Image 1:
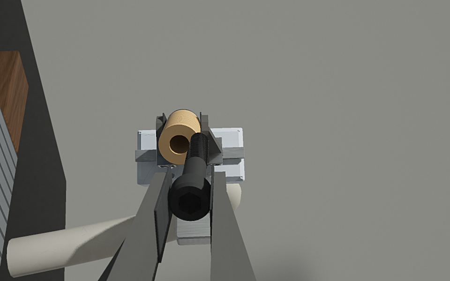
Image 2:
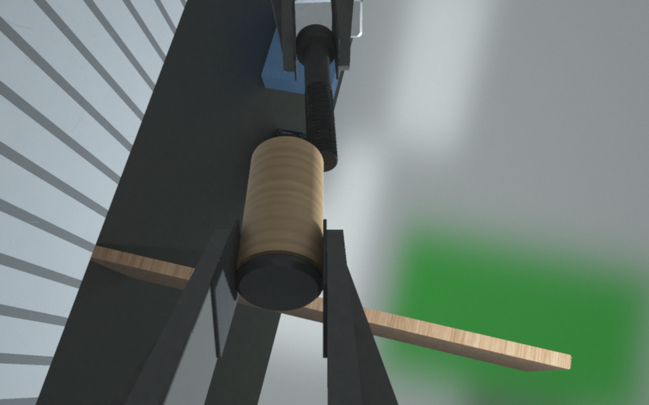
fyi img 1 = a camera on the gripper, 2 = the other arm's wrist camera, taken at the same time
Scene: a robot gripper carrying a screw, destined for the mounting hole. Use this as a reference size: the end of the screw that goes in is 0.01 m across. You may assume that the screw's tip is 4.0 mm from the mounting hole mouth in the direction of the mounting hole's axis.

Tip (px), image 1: (199, 140)
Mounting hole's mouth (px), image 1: (179, 144)
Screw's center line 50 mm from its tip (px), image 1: (193, 182)
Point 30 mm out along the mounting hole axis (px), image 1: (175, 162)
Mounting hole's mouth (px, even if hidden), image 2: (287, 164)
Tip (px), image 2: (322, 162)
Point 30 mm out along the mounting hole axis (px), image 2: (291, 105)
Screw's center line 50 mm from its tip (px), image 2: (316, 66)
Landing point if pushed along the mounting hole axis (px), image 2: (322, 171)
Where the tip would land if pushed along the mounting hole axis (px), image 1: (199, 138)
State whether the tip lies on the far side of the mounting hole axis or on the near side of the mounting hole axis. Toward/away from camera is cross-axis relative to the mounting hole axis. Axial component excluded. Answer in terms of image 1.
Near side
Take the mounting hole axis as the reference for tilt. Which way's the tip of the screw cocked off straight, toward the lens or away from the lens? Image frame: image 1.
Toward
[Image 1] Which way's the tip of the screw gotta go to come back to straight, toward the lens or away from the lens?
Away
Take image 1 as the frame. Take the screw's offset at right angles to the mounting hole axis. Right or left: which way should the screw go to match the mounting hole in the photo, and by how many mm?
Left, 10 mm
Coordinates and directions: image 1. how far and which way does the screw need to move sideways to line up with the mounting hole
10 mm left
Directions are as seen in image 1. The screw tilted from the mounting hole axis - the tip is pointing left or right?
Right
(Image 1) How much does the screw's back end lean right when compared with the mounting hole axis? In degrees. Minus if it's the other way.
-2
